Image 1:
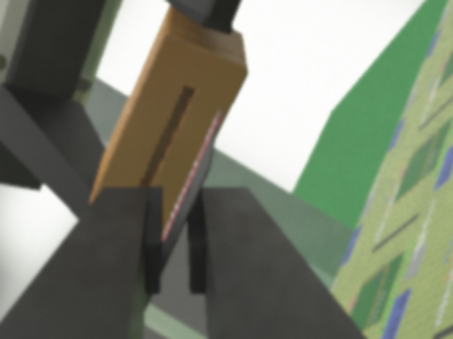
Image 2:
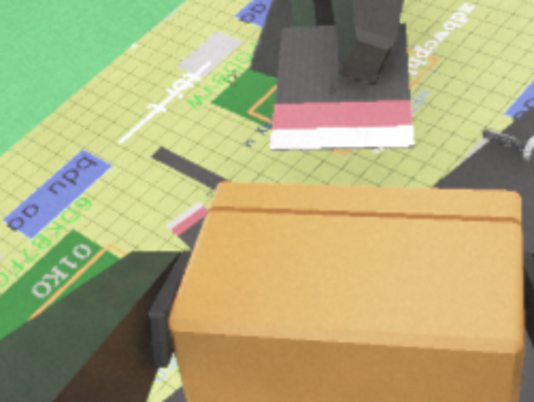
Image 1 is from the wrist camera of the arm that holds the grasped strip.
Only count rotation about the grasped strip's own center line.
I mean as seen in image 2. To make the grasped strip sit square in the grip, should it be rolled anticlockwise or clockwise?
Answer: clockwise
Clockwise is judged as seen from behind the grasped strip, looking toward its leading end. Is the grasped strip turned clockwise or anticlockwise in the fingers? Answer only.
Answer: clockwise
